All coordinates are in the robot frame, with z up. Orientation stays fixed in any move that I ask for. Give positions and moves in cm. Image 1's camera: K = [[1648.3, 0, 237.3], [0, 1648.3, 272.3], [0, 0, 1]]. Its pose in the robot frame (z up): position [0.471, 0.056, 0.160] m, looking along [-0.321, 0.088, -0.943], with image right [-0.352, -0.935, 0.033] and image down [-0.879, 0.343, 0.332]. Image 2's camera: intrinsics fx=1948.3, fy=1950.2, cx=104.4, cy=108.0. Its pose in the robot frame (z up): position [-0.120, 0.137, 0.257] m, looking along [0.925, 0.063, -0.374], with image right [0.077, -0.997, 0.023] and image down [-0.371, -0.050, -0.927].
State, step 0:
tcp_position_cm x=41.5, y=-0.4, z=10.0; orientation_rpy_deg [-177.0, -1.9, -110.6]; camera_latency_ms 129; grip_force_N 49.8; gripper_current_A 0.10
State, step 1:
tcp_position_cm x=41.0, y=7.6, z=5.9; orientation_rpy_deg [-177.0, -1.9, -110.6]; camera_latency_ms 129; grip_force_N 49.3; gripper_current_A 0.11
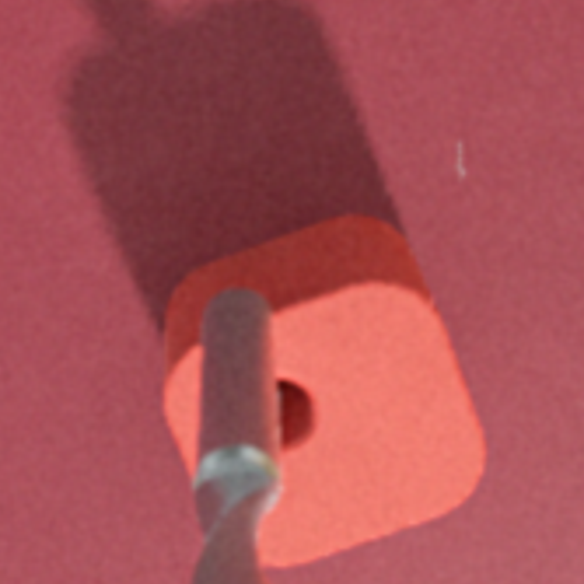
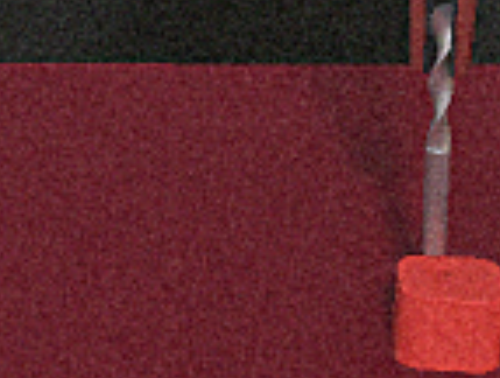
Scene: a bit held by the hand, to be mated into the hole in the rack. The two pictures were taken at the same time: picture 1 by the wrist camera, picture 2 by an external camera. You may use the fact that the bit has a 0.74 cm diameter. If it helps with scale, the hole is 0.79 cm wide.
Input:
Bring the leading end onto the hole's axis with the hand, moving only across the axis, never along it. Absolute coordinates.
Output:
x=39.8, y=7.6, z=5.9
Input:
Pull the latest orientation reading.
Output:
[-177.0, -1.9, -110.6]
